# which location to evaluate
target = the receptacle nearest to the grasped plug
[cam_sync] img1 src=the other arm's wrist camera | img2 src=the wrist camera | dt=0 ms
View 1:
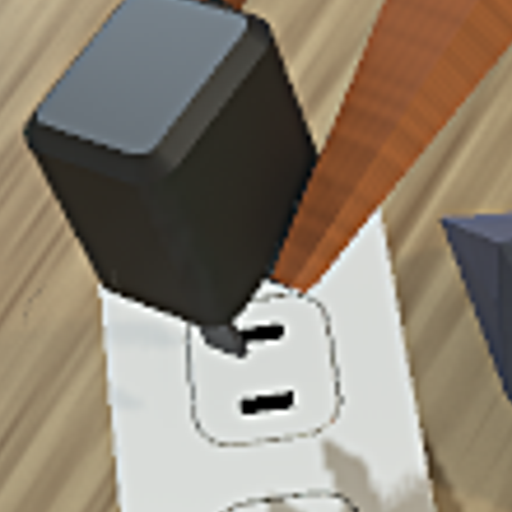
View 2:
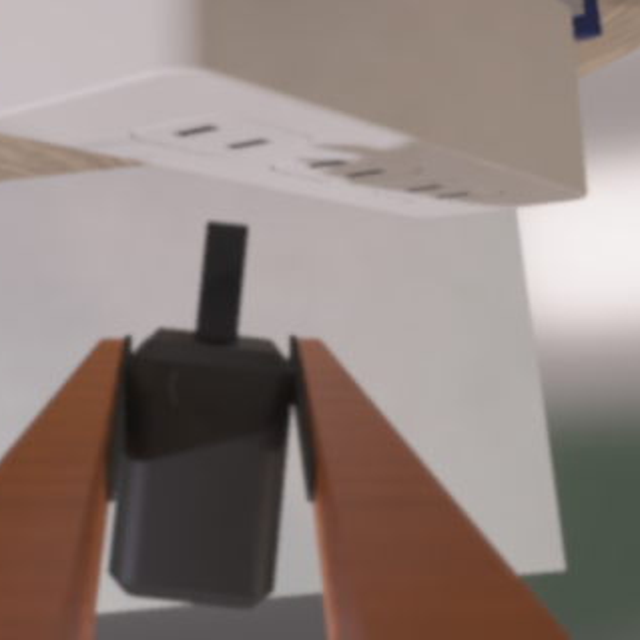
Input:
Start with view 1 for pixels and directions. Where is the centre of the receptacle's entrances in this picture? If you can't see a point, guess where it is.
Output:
(262, 368)
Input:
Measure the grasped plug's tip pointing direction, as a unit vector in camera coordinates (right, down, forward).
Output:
[0.17, 0.44, 0.88]
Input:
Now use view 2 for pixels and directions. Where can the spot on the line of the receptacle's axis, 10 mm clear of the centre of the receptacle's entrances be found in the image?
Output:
(224, 201)
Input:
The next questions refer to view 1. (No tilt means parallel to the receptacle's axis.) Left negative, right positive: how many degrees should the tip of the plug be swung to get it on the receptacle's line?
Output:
-9°
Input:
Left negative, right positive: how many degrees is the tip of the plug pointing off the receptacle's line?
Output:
9°
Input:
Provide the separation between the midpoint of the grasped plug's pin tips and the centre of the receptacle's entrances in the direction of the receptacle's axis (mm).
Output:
13 mm
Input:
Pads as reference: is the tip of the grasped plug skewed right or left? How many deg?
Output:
Right, 6 deg
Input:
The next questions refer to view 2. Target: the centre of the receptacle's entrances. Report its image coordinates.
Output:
(222, 137)
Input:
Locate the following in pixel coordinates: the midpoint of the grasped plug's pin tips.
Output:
(227, 223)
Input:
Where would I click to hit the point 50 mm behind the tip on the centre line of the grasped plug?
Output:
(192, 559)
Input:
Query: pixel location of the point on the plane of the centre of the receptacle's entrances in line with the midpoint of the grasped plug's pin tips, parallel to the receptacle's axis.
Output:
(225, 138)
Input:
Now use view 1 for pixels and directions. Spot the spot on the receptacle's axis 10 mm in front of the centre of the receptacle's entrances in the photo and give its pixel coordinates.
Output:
(254, 326)
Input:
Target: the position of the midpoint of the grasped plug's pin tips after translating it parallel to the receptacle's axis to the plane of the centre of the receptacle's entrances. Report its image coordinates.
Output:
(262, 372)
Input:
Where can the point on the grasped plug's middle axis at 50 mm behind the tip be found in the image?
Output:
(146, 81)
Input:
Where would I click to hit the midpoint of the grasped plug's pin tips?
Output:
(252, 315)
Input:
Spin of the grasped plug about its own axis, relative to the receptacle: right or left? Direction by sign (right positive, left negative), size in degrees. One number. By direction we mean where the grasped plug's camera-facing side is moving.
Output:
-40
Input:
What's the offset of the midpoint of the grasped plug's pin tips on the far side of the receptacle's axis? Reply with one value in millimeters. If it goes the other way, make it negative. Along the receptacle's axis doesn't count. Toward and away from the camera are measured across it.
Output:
-1
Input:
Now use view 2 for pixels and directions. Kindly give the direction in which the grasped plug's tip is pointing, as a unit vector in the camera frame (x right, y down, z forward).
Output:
[0.11, -0.99, 0.09]
